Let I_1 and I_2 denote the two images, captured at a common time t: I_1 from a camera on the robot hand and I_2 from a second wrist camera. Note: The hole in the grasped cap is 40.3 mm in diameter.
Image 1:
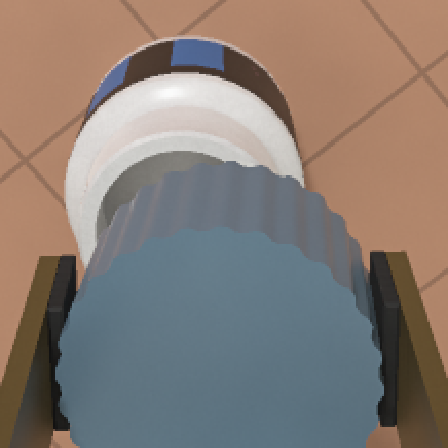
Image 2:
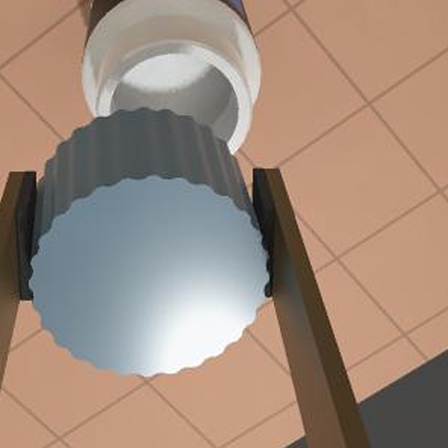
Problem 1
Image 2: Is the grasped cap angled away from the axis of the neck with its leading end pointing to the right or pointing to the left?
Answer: left
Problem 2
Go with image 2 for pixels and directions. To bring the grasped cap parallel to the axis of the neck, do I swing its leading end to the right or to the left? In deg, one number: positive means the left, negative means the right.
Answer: -4
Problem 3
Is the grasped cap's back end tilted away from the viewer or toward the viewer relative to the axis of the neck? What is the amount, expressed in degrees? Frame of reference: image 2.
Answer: 0°
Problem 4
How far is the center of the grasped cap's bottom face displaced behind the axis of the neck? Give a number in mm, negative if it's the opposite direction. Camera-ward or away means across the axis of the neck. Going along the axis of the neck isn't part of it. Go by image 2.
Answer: 2.9
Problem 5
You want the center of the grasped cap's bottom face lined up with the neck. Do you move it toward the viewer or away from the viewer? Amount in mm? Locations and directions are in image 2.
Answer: toward, 2.9 mm
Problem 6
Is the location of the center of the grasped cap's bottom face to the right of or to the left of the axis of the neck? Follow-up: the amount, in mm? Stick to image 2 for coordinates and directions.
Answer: left, 8.5 mm
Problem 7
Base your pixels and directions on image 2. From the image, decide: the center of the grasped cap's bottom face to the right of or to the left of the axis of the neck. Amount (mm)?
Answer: left, 8.5 mm
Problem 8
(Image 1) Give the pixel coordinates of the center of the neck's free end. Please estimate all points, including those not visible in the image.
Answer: (181, 233)
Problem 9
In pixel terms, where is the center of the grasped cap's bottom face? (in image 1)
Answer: (228, 297)
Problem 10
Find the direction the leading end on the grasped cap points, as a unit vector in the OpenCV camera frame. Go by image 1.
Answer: [0.06, -0.19, 0.98]
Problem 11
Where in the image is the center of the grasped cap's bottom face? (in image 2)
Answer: (141, 200)
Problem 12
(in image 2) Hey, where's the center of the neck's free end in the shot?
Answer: (174, 113)
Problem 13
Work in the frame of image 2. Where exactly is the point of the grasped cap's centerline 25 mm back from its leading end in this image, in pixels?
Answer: (150, 278)
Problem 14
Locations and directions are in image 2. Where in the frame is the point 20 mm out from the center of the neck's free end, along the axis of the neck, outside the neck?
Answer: (177, 155)
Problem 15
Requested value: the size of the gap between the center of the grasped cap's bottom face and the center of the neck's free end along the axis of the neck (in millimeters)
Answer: 33.0 mm
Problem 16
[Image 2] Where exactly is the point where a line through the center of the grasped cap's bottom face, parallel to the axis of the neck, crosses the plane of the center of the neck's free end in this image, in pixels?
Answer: (140, 124)
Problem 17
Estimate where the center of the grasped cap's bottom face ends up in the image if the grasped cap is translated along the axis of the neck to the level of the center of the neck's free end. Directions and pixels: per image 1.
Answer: (226, 217)
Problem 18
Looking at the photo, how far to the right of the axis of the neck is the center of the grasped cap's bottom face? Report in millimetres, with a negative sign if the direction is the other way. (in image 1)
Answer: 8.3
